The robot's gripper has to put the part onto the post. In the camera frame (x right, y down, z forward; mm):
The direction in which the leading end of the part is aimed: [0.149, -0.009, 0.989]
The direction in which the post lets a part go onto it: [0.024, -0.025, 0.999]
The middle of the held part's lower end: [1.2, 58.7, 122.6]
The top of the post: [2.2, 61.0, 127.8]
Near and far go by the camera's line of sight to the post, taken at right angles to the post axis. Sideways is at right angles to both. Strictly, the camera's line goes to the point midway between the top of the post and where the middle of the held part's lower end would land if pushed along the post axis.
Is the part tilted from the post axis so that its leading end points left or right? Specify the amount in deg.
right, 7°
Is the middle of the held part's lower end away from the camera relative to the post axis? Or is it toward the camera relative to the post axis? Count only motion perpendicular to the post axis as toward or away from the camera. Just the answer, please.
toward
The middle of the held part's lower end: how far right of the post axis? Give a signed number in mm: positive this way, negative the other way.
-0.9
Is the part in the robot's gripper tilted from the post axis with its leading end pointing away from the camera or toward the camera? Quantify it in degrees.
away, 1°
